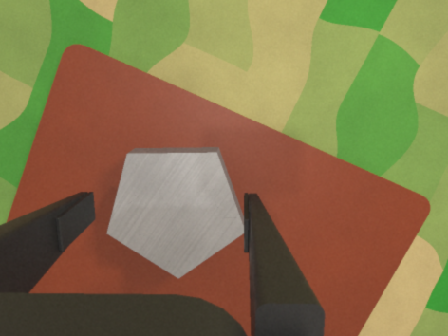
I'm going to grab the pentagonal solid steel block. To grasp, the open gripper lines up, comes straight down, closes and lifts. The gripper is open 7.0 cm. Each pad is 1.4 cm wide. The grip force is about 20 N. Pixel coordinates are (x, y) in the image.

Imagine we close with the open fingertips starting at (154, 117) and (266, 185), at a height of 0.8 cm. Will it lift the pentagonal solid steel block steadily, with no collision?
No
